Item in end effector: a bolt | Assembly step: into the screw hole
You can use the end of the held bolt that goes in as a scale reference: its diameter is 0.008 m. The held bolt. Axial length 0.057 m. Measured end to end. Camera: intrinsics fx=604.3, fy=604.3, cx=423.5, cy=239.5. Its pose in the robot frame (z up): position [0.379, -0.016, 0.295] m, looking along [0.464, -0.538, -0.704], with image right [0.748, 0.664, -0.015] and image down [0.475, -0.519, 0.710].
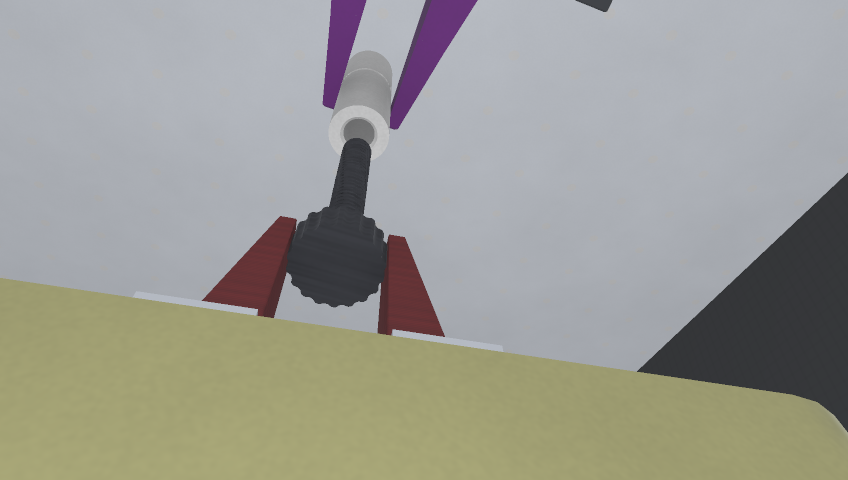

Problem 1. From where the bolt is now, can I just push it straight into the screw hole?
Yes. It's lined up and straight, so push it straight in.
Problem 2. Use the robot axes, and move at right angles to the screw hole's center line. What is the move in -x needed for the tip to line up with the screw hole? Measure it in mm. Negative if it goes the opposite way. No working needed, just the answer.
0
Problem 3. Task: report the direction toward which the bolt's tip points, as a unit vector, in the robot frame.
[0.13, -0.21, -0.97]
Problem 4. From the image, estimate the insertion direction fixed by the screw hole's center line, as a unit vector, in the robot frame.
[0.13, -0.21, -0.97]
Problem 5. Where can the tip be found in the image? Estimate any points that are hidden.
(357, 150)
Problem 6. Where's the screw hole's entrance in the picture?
(358, 134)
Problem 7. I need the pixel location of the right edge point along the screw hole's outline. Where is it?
(374, 137)
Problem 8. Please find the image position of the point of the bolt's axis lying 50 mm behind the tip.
(339, 248)
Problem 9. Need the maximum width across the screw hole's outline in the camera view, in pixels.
32 px
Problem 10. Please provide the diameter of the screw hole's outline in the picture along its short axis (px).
29 px
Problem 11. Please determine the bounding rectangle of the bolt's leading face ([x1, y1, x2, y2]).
[343, 137, 371, 163]
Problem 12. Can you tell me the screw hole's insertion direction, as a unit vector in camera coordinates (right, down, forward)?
[-0.03, -0.52, 0.85]
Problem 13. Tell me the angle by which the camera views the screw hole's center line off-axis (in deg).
22 degrees
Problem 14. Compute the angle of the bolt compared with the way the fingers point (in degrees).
0 degrees
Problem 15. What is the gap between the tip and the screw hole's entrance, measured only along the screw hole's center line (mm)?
11 mm
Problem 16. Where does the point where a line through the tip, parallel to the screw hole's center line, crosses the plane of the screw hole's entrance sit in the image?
(359, 136)
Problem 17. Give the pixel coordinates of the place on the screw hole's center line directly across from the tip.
(356, 149)
